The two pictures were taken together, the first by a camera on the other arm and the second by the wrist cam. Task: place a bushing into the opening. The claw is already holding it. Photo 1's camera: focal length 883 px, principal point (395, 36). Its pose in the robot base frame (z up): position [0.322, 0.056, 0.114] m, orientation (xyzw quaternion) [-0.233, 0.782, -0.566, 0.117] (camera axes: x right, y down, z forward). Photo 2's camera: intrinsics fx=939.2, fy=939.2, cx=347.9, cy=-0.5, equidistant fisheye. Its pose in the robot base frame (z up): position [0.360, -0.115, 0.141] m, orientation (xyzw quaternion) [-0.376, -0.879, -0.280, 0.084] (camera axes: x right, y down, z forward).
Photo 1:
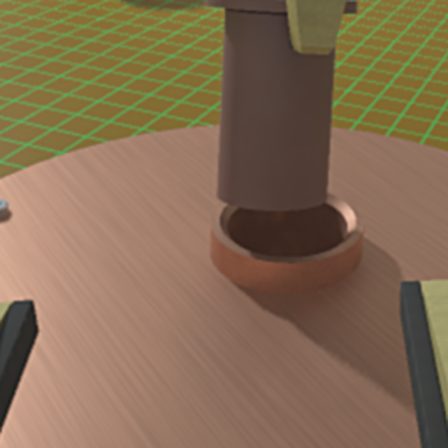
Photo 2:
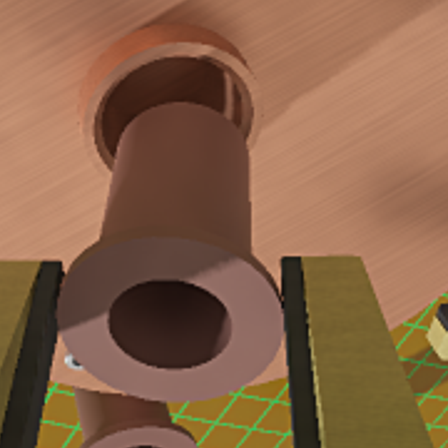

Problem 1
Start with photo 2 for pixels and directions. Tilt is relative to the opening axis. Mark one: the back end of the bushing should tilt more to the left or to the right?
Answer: right
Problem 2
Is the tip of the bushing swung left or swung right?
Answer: It's swung right.
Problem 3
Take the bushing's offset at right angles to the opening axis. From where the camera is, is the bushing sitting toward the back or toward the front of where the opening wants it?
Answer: back
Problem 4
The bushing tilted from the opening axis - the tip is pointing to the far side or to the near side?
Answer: far side
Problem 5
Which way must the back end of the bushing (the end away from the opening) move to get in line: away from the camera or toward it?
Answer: Away from the camera
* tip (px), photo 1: (272, 195)
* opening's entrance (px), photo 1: (288, 218)
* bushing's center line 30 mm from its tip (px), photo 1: (281, 13)
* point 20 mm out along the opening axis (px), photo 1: (293, 109)
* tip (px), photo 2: (183, 160)
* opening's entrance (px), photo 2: (174, 124)
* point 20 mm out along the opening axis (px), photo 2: (209, 214)
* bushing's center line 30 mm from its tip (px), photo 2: (171, 309)
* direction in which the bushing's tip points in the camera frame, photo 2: [-0.10, -0.39, 0.91]
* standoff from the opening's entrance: 4.6 mm
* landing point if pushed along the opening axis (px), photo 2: (175, 141)
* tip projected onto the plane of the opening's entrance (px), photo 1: (271, 220)
